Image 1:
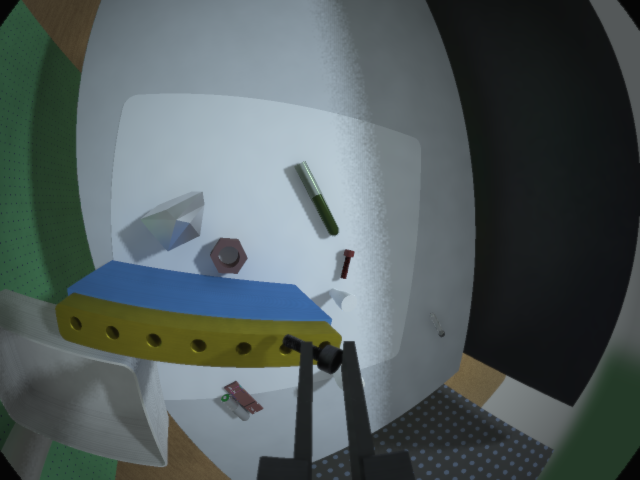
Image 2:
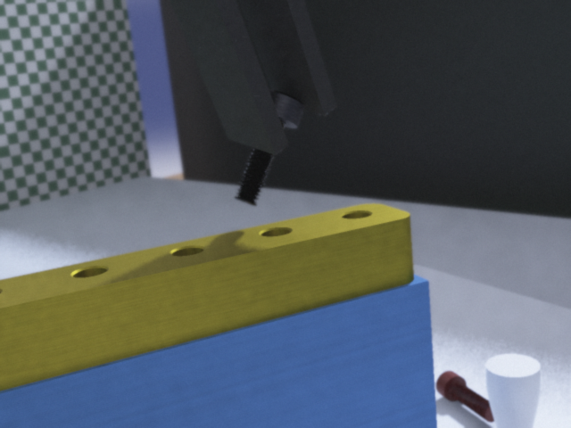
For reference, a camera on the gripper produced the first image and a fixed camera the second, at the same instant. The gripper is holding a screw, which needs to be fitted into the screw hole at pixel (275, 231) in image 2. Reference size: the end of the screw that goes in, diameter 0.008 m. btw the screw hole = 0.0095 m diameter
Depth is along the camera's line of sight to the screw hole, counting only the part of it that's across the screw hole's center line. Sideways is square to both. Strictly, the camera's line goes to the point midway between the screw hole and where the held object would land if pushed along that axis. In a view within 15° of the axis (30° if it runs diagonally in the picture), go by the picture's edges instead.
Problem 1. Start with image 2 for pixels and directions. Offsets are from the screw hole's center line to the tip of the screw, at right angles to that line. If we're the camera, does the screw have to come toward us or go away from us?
toward us
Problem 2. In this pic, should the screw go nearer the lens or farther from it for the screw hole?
Nearer
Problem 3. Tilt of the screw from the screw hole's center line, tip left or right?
left
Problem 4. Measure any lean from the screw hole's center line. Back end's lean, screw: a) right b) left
a
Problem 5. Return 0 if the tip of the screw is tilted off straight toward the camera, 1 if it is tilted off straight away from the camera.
0
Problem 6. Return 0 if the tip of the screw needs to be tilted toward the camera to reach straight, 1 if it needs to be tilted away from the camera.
1
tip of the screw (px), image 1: x=286, y=339
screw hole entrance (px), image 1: x=286, y=349
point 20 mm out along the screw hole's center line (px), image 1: x=296, y=366
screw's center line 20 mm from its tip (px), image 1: x=312, y=351
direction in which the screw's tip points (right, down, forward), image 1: [-0.82, -0.12, 0.57]
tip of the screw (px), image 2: x=245, y=202
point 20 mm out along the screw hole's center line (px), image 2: x=268, y=168
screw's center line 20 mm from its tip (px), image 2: x=266, y=143
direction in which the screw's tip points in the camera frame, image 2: [-0.34, 0.94, -0.05]
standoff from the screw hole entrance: 8.1 mm
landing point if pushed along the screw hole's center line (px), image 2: x=248, y=227
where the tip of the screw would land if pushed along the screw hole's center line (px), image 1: x=282, y=333
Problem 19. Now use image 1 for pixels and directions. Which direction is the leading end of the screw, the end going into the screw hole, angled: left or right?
left
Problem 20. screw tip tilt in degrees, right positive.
-27
